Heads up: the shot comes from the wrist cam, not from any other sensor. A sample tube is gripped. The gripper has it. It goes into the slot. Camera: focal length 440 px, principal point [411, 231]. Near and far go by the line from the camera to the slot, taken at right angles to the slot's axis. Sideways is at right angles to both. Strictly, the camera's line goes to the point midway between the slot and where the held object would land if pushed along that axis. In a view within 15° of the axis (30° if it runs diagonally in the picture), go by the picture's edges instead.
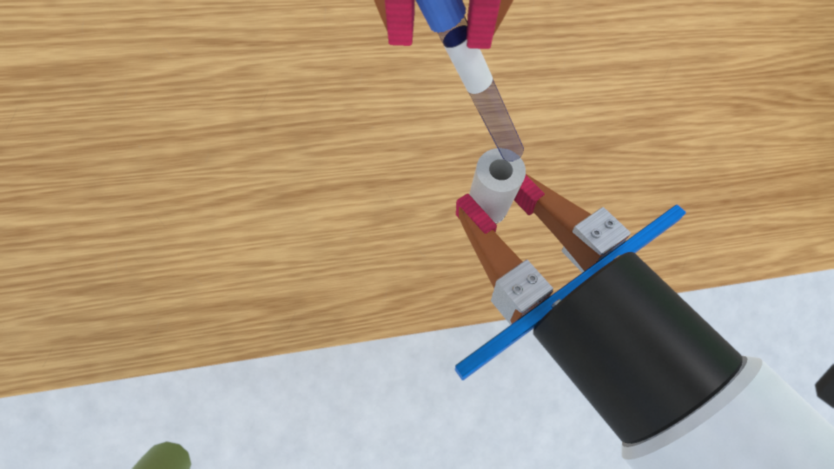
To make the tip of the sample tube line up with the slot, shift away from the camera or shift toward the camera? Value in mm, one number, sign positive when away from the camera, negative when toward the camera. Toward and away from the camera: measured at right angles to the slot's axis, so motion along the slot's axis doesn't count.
-4.6
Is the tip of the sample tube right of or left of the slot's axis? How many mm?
Right, 2.3 mm
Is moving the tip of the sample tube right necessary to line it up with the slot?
No
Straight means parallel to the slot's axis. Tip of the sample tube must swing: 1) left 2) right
1
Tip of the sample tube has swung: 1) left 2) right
2
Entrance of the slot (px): [501, 169]
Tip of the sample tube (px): [513, 153]
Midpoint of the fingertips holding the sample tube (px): [440, 29]
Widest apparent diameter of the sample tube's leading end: 21 px
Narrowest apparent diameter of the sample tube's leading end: 15 px
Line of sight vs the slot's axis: 30 degrees
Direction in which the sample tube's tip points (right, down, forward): [0.47, 0.47, 0.75]
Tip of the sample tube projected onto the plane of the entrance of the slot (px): [509, 162]
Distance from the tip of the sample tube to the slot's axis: 5.1 mm
